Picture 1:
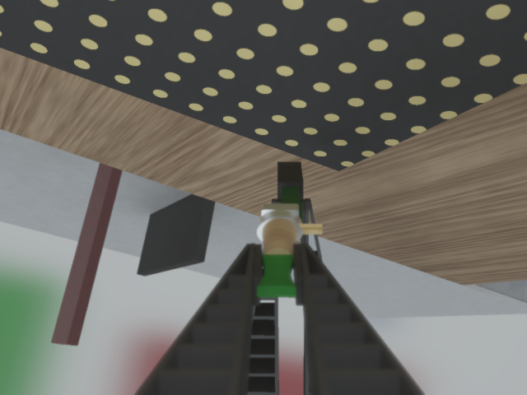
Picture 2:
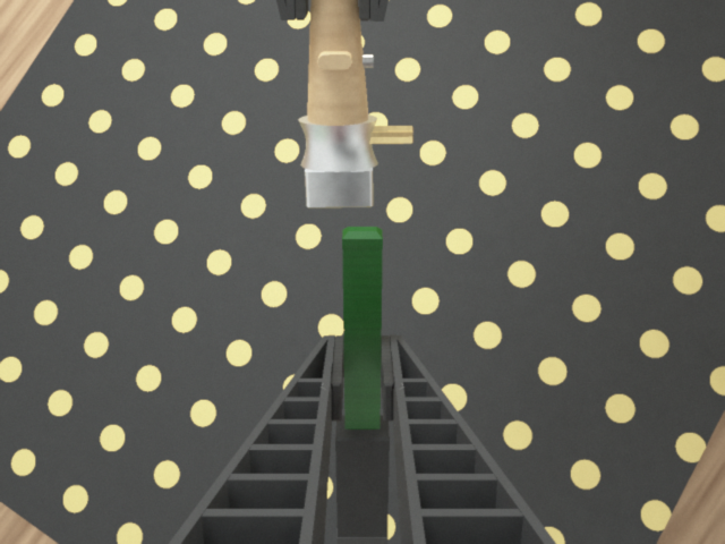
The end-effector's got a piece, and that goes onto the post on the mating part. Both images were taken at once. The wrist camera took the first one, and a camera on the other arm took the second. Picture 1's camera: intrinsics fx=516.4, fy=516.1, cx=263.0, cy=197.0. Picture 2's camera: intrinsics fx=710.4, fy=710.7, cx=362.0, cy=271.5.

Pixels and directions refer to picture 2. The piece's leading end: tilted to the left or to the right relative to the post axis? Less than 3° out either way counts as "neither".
neither
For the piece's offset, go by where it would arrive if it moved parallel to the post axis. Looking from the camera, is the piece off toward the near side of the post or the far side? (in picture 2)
Far side
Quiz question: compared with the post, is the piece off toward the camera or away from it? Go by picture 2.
Away from it
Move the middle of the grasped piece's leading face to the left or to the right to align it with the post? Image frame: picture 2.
Right
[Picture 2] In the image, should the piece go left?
No
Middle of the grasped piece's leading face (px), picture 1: (280, 216)
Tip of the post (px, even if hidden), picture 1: (292, 229)
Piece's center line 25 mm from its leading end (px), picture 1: (279, 238)
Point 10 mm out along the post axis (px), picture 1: (293, 238)
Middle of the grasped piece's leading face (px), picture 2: (340, 199)
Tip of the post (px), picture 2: (362, 228)
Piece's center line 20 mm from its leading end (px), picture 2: (337, 112)
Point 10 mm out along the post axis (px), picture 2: (362, 186)
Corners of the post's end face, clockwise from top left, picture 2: (348, 226), (376, 226), (376, 231), (348, 231)
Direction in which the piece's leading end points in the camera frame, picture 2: [0.01, 0.90, 0.44]
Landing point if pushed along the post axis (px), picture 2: (340, 215)
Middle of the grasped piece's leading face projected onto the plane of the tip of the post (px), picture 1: (280, 213)
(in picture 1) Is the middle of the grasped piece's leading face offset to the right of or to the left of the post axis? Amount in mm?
5 mm left
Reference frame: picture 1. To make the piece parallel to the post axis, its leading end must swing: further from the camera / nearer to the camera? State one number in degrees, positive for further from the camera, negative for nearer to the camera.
-1
